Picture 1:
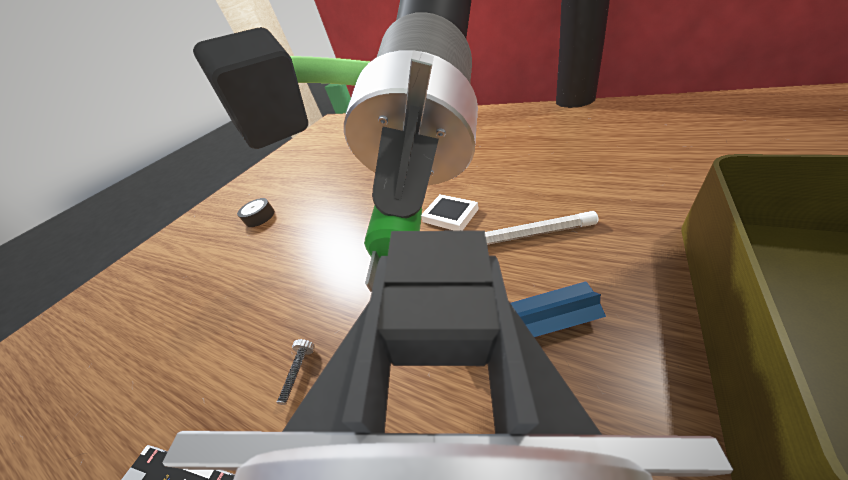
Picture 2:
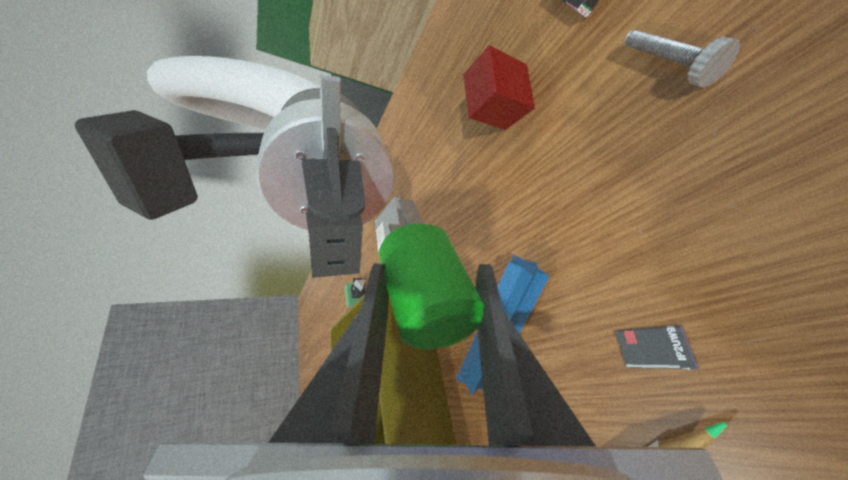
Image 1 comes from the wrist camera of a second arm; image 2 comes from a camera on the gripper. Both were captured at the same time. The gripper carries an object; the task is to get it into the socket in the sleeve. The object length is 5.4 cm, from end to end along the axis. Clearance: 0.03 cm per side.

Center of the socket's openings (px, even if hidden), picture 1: (437, 252)
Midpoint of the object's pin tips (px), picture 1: (383, 287)
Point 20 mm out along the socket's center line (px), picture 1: (437, 212)
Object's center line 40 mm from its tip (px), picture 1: (396, 219)
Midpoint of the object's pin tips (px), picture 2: (400, 213)
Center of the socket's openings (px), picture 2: (336, 252)
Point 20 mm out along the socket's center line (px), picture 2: (340, 288)
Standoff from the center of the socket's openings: 0.003 m
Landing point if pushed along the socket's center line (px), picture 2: (399, 209)
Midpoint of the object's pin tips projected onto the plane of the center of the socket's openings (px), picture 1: (382, 292)
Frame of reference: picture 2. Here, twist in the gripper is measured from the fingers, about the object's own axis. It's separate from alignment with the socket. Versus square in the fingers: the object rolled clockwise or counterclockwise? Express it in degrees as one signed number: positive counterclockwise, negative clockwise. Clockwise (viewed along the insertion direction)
-23.3
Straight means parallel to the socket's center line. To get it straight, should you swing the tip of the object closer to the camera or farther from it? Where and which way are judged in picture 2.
farther
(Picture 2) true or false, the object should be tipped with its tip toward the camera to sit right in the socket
false
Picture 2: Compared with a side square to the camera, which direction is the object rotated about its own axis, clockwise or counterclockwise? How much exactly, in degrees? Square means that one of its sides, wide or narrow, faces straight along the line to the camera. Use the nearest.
Clockwise, 35.5°
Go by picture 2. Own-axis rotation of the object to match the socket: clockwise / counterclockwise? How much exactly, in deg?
Counterclockwise, 10.5°
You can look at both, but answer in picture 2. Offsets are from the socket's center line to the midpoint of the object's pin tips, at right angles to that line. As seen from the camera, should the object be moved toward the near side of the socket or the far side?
far
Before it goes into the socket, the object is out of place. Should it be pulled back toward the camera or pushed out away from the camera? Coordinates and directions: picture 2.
Pushed out
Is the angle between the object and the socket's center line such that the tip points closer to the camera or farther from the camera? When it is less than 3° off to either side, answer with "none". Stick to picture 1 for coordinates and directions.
none
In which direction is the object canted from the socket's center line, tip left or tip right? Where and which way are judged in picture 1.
Left
